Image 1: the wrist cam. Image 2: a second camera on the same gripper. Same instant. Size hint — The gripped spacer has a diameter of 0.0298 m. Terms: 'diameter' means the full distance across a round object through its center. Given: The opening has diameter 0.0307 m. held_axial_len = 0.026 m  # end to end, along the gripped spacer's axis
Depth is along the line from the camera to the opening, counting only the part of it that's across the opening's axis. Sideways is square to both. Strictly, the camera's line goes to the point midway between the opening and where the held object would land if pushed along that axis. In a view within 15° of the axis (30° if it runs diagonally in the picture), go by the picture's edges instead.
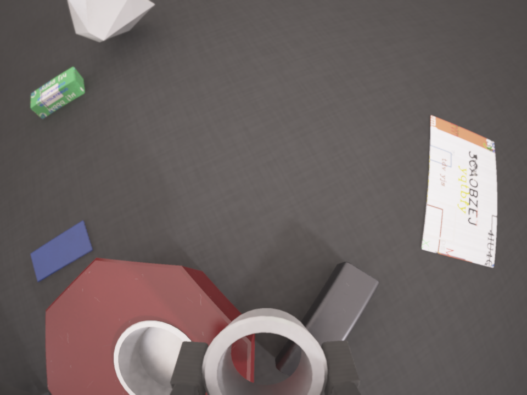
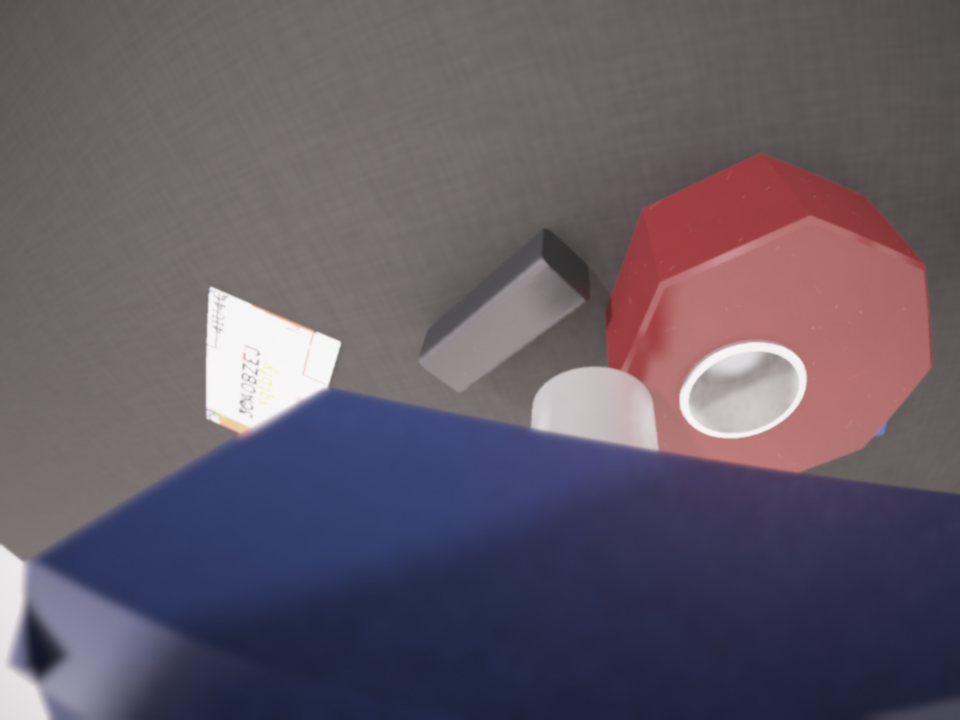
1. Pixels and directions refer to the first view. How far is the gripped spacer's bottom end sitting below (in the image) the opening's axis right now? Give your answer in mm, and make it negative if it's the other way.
-9.5
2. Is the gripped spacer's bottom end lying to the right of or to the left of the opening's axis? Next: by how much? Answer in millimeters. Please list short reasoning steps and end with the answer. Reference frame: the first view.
Leading end at [266, 353], opening at [155, 367]
Gap along the axis ≈ 5.9 mm
Pushed straight in, it lands at [266, 349]
Its miss has a component of 112.4 px right
Scale that way ≈ 2.88 px/mm
Offset = 112.4 / 2.88 = 39.0 mm
=> Right, 39.0 mm
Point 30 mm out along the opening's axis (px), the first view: [116, 392]
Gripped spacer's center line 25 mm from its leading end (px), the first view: [264, 376]
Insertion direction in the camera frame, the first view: [0.01, 0.30, 0.95]
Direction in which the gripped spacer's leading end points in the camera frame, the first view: [0.02, 0.30, 0.95]
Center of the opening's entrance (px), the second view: [744, 395]
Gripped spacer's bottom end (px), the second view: [592, 411]
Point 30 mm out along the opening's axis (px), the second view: [768, 492]
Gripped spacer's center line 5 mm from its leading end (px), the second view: [593, 426]
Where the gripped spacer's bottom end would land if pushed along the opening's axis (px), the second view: [592, 393]
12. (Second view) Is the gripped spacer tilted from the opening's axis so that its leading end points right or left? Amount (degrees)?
Left, 1 degree
